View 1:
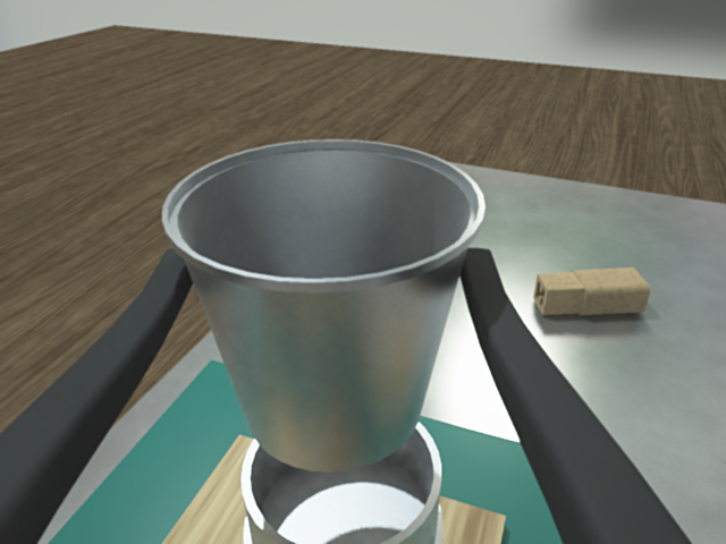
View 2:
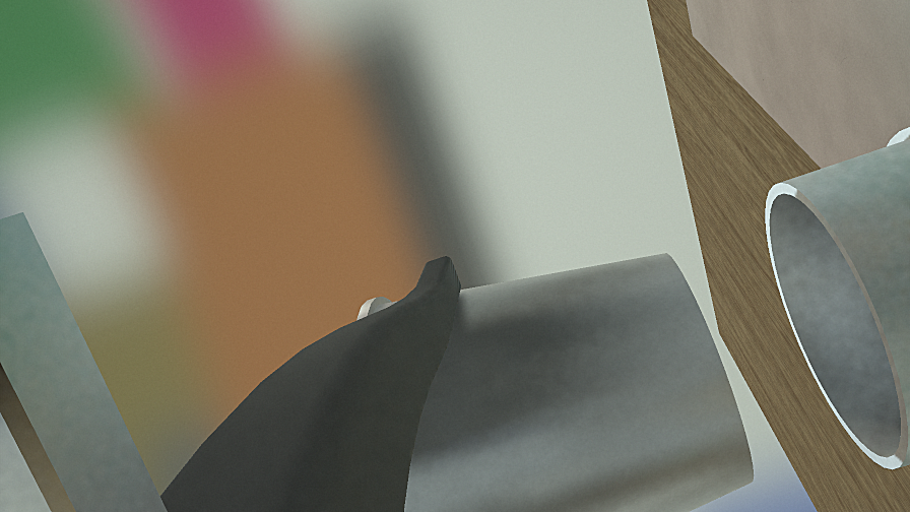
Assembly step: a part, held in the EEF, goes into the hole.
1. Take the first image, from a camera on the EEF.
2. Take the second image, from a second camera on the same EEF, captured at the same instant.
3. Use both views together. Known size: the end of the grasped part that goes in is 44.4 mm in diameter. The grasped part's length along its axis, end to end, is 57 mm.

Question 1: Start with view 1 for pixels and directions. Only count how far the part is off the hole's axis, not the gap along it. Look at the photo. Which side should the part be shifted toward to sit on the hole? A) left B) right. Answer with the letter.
B
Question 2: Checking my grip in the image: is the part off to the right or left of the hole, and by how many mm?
Left, 1.5 mm
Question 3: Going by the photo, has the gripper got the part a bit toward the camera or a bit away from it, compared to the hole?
A bit away from the camera, 2.0 mm.
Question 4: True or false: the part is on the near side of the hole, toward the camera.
False
